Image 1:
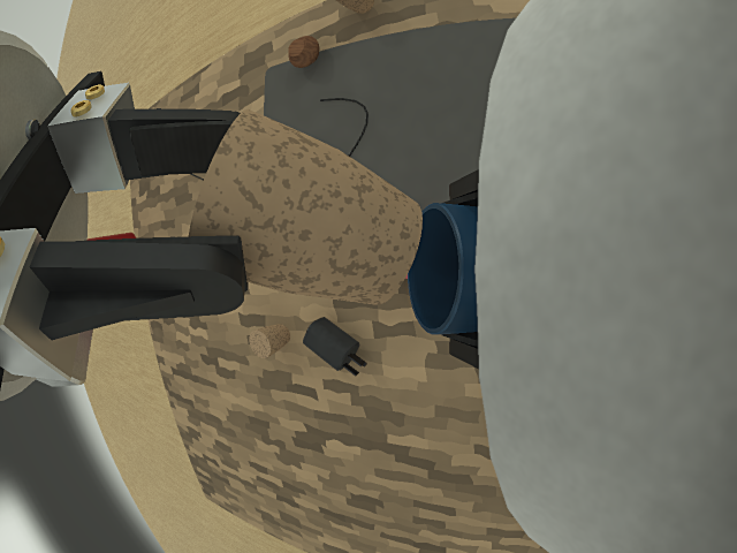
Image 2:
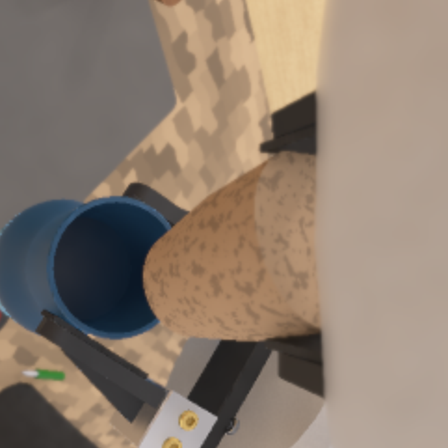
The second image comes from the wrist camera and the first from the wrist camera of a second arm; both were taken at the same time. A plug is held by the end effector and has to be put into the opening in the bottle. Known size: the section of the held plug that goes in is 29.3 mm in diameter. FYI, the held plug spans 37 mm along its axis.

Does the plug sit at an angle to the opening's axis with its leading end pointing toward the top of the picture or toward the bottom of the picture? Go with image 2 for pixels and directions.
down
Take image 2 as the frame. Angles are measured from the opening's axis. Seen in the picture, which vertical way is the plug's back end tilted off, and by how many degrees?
Up, 13°
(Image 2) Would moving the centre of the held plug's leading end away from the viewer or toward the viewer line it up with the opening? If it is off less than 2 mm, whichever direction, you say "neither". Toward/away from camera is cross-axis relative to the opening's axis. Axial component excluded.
toward
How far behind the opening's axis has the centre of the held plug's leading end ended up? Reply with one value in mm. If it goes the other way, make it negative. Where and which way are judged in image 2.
12
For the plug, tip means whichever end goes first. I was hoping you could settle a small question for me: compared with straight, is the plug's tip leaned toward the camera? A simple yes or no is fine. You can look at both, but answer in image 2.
Yes
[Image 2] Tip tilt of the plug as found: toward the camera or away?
As found, the tip is tilted 14° toward the camera.
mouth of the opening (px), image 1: (429, 268)
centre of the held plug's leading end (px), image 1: (392, 252)
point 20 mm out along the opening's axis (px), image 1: (351, 268)
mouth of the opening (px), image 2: (118, 267)
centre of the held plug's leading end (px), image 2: (188, 284)
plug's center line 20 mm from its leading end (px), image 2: (252, 261)
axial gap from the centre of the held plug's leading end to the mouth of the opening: 14 mm
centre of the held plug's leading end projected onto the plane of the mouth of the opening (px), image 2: (164, 282)
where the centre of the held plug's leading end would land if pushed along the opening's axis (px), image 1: (451, 253)
